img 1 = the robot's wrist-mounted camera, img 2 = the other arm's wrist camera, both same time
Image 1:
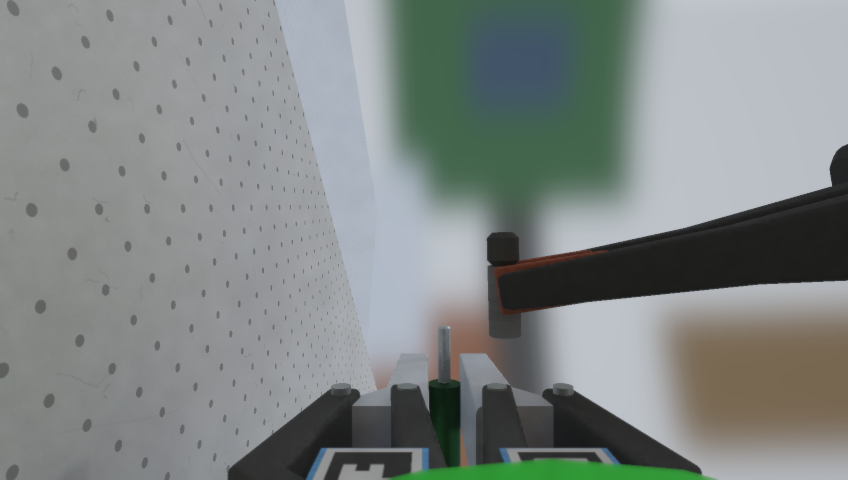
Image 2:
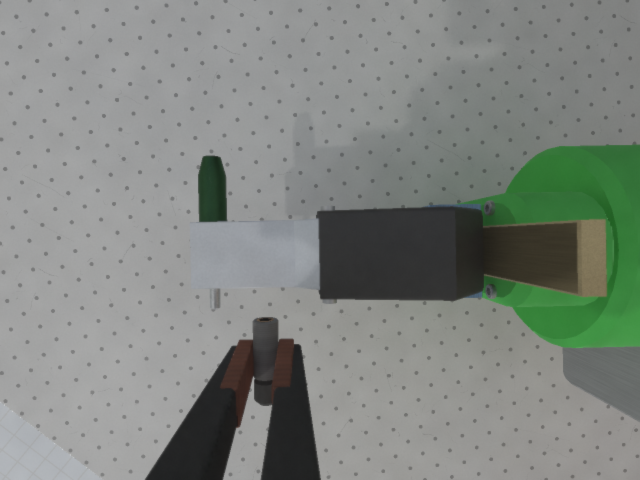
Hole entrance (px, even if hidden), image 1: (505, 336)
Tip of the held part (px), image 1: (444, 326)
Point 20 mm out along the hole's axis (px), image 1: (506, 410)
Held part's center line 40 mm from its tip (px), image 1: (444, 453)
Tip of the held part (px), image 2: (215, 308)
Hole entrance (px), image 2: (265, 319)
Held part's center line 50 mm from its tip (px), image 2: (212, 177)
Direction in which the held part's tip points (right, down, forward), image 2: [0.02, 1.00, 0.01]
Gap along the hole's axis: 0.5 mm
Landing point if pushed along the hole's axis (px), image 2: (215, 310)
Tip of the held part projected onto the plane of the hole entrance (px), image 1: (444, 324)
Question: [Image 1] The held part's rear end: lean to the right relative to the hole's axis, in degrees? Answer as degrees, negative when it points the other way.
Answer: -1.4
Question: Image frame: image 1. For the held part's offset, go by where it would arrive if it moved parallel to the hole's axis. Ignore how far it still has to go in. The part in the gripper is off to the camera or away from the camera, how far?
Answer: Away from the camera, 19.3 mm.
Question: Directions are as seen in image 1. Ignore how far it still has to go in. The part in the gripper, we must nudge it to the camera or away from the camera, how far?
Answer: To the camera, 19.3 mm.
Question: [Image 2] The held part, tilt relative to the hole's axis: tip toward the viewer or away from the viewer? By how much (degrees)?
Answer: Toward, 1.4 deg
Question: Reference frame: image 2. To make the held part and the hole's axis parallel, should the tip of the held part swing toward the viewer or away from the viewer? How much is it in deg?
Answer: Away, 1.4 deg
